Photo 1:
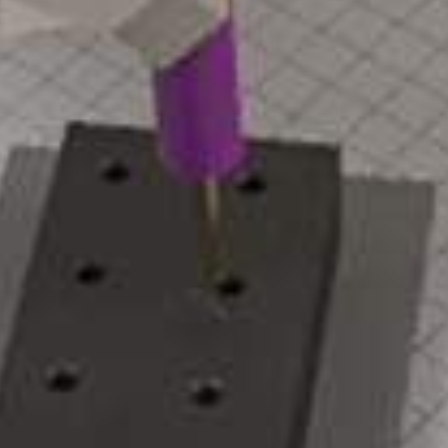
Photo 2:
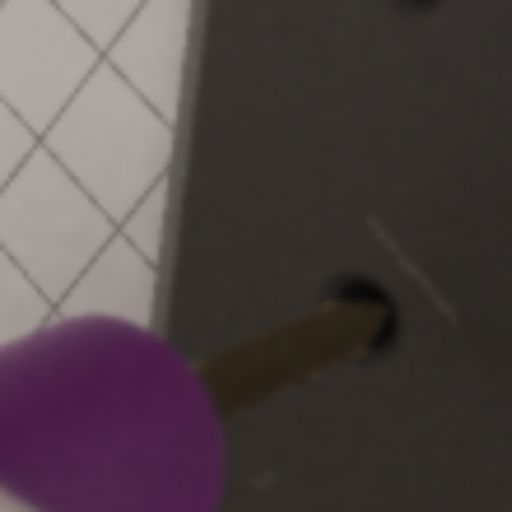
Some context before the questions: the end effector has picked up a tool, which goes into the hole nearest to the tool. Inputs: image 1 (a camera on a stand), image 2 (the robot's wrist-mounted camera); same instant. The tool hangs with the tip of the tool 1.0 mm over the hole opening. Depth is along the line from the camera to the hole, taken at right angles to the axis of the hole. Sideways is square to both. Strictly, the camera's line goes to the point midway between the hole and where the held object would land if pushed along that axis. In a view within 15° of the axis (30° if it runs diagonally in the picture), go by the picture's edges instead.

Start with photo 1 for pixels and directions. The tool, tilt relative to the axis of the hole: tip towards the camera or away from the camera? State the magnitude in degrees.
1.0 degrees towards
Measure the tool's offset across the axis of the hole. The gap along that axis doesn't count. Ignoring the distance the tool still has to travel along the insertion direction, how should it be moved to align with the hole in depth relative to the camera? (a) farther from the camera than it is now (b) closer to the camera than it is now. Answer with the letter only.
a
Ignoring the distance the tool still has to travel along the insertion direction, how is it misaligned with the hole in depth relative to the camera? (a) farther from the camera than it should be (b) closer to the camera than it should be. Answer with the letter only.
b
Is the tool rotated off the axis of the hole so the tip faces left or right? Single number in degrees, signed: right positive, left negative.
1.5
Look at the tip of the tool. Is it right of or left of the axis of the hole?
Left
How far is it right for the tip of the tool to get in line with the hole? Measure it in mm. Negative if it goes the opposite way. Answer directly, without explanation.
2
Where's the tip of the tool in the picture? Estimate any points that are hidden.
(213, 285)
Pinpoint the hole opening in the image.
(230, 284)
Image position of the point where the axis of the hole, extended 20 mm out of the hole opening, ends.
(224, 174)
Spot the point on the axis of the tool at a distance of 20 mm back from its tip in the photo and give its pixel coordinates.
(203, 173)
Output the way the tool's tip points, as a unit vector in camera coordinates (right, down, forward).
[0.02, 0.67, 0.74]
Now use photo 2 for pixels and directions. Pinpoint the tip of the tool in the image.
(384, 309)
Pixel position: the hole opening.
(357, 319)
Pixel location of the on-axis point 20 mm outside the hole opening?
(131, 410)
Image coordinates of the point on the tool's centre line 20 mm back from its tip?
(167, 411)
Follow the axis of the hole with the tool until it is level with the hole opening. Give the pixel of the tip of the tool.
(395, 305)
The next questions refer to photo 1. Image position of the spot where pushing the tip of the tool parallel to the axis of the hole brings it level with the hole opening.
(214, 290)
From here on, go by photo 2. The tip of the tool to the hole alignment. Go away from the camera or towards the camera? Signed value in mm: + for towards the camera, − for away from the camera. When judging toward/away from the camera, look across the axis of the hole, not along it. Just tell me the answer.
-2
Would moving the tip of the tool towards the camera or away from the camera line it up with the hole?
Away
